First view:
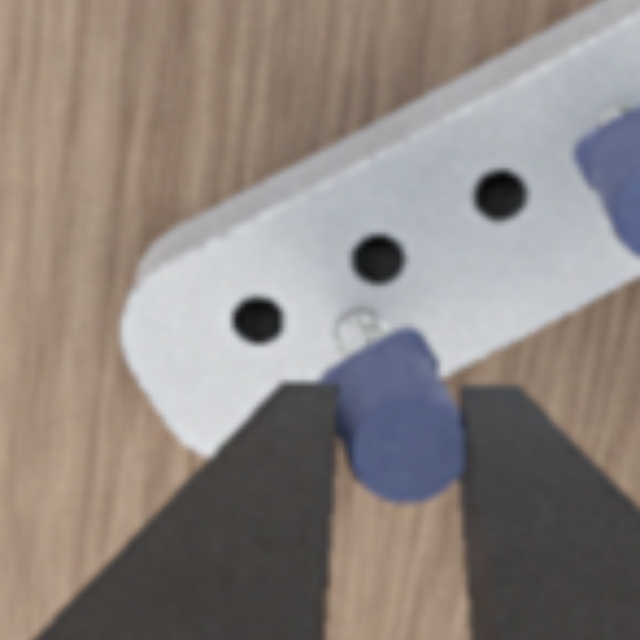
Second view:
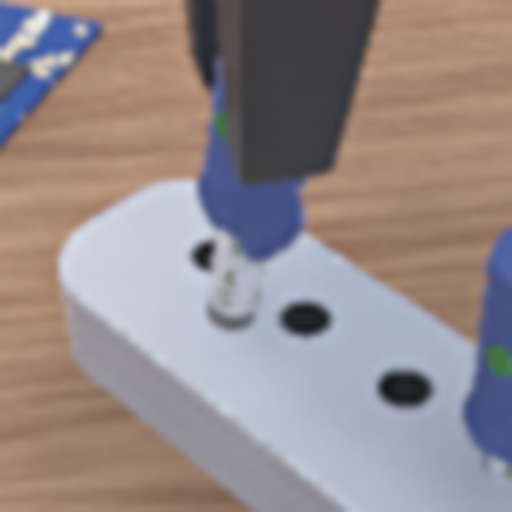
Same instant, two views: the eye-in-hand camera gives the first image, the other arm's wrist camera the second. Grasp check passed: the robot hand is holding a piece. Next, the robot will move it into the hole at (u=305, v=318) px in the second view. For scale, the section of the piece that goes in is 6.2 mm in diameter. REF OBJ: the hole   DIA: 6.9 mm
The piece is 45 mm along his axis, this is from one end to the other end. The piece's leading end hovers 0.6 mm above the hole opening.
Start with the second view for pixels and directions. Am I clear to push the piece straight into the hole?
Not yet. Swing the piece's back end 8° left and 4° to the far side, pivoting on its tip. Shift the piece 9.5 mm right. Then guide it straight in.
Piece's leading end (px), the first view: x=358, y=330
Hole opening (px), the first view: x=378, y=259
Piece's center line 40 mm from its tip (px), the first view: x=402, y=434
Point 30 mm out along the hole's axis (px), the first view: x=383, y=356
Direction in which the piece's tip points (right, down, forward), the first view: [-0.08, -0.02, 1.00]
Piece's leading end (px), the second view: x=230, y=316
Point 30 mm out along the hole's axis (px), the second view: x=308, y=127
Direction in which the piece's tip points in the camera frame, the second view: [-0.10, 0.66, 0.75]
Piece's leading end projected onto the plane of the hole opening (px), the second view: x=230, y=319
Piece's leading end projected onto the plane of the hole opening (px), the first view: x=358, y=328
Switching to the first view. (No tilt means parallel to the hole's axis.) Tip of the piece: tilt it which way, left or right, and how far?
6° to the right
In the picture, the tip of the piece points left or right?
left
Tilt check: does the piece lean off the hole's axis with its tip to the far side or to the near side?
Far side
